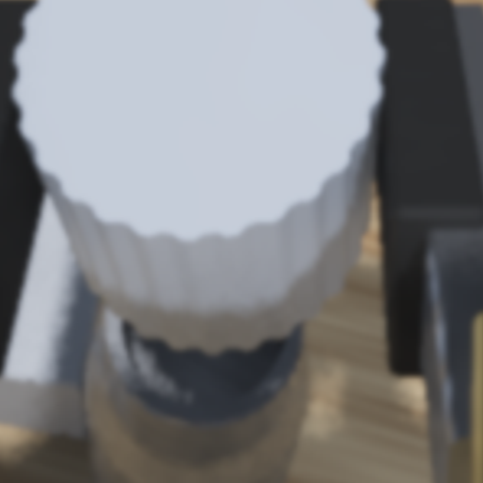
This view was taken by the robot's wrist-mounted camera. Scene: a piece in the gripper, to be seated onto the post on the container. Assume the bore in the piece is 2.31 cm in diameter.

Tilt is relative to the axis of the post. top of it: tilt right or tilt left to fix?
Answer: right
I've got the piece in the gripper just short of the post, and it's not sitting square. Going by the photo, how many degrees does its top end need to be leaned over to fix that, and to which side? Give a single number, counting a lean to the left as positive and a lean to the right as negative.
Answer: -6°
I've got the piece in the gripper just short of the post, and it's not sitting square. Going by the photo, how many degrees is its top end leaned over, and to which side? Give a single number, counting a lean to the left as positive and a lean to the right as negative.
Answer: 6°
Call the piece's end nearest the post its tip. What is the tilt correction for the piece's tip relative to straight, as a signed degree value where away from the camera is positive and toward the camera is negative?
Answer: -2°
